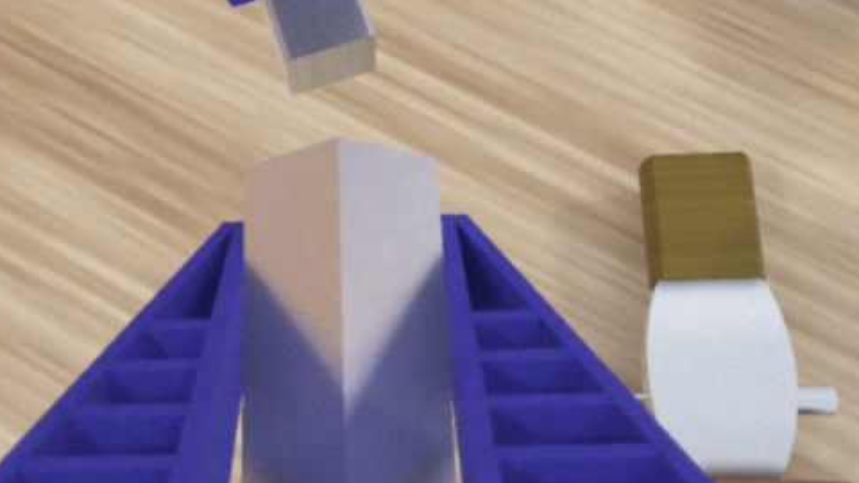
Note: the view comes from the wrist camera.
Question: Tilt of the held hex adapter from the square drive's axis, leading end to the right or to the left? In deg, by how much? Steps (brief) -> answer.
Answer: Leading end at (342, 181)
20 mm back along its center line: (347, 385)
If it were straight, that would be at (411, 380)
The difference has a component of 60.7 px to the left
At about 11.02 px/mm, that's 60.7 / 11.02 = 5.5 mm
Its back end leans asin(5.5 / 20) = 16° that way, so its leading end points to the right
Answer: right, 16°
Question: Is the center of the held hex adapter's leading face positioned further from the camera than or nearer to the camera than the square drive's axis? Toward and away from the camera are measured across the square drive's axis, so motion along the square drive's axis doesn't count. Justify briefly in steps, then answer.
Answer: Leading end at (342, 181), square drive at (332, 66)
Gap along the axis ≈ 13.0 mm
Pushed straight on, it lands at (302, 64)
Its miss has a component of 11.6 px nearer to the camera
Scale that way ≈ 3.69 px/mm
Offset = 11.6 / 3.69 = 3.1 mm
Answer: nearer
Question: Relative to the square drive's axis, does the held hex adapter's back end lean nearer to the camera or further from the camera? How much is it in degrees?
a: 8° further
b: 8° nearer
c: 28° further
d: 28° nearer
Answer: b
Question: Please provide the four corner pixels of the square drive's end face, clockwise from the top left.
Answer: (285, 62), (376, 33), (376, 70), (290, 96)
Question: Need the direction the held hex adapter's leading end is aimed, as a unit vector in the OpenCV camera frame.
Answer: [-0.01, -0.88, 0.48]
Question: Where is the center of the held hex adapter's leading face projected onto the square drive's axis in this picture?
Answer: (373, 181)
